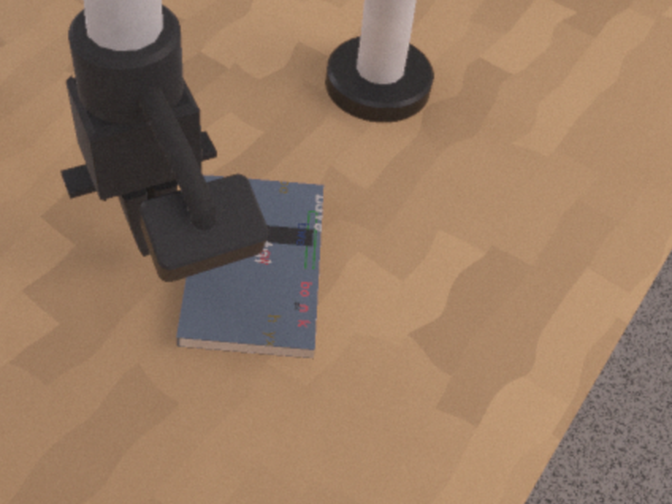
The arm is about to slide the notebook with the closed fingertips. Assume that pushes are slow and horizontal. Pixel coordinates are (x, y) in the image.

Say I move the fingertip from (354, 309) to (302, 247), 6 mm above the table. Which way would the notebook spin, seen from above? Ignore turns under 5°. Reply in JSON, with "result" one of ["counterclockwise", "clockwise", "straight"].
{"result": "counterclockwise"}
